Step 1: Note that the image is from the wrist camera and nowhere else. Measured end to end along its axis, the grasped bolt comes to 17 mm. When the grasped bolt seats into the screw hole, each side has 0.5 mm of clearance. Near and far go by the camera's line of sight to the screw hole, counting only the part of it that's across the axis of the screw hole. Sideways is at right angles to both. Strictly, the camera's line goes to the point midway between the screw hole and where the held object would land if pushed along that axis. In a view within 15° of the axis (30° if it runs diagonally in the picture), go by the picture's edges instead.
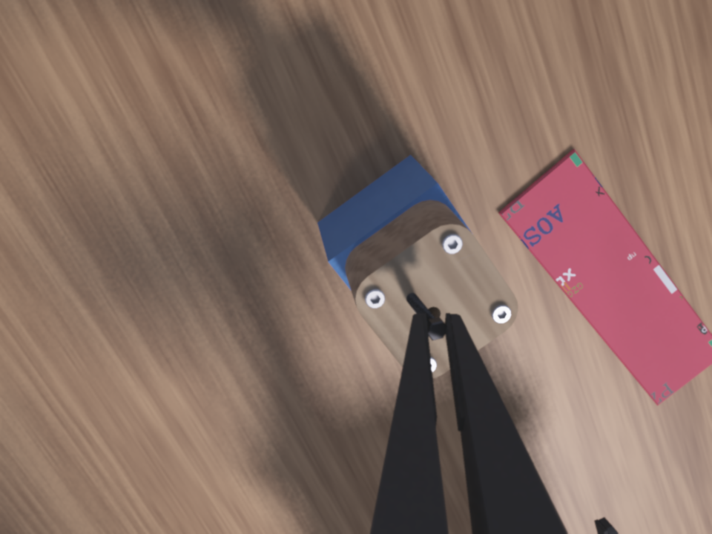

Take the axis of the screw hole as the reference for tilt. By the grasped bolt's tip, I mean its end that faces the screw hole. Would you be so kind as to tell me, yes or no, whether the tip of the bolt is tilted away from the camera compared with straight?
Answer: No
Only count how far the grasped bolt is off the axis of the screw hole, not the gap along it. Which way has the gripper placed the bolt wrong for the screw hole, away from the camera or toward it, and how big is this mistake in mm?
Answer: Toward the camera, 7.1 mm.
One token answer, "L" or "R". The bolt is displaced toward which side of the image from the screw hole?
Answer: L
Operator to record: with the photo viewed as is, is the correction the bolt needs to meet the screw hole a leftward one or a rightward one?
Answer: Rightward
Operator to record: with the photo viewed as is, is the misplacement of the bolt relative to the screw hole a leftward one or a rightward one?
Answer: Leftward
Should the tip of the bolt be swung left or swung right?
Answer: It should be swung right.
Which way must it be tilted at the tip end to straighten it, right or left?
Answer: right
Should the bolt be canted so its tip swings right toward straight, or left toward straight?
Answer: Right
